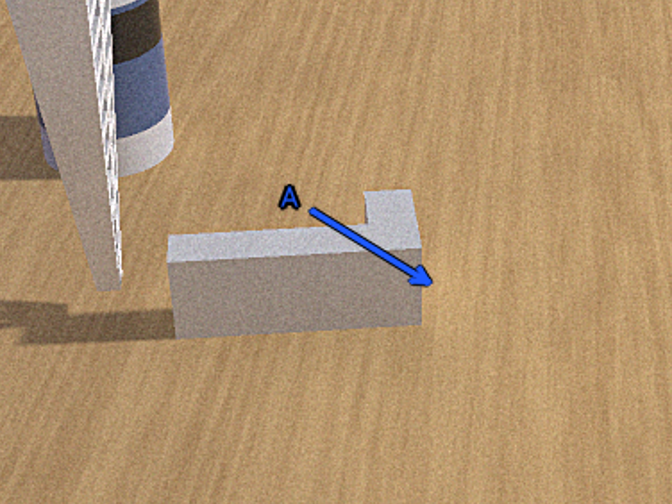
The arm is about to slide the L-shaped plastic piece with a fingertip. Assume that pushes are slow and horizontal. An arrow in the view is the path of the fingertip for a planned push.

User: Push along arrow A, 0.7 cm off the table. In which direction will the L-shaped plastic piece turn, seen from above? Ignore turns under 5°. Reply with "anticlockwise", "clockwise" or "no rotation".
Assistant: clockwise
